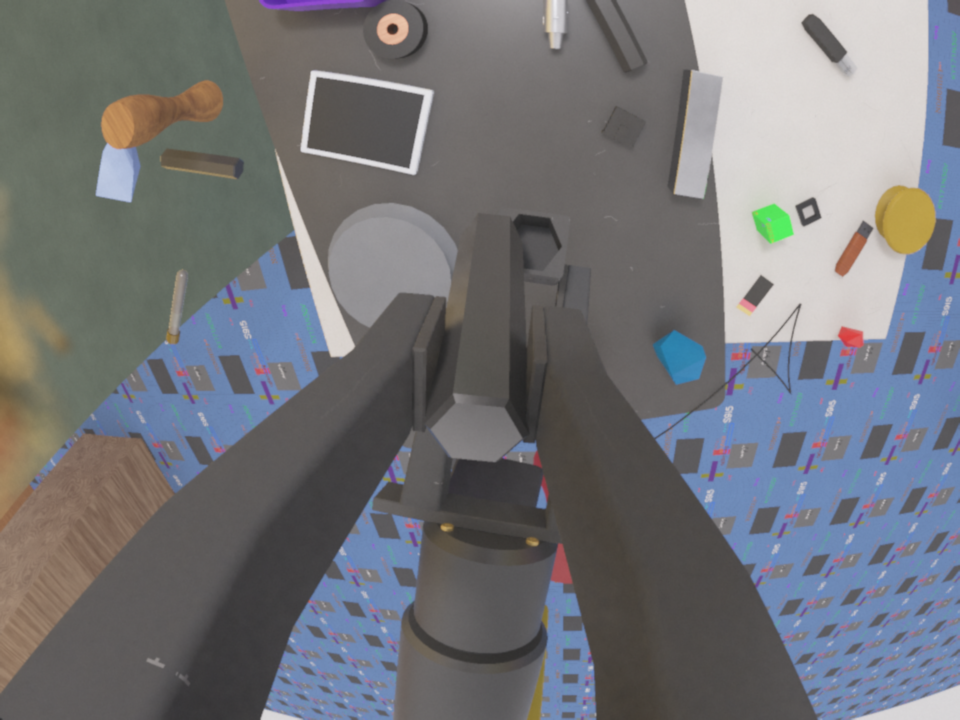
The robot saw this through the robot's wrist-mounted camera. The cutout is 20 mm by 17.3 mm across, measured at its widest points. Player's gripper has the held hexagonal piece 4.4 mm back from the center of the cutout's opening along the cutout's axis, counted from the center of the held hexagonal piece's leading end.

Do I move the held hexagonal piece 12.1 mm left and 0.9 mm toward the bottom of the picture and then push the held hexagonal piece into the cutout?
Not yet. That move goes the wrong way. Swing the held hexagonal piece's tail end 3° left and 33° toward the top of the picture, pivoting on its tip. Move the held hexagonal piece 12.1 mm right and 0.9 mm toward the bottom of the picture. Then push it straight in.
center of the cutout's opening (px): (530, 242)
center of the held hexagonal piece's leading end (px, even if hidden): (491, 237)
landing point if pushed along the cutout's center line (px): (492, 239)
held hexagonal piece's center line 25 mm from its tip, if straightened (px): (482, 224)
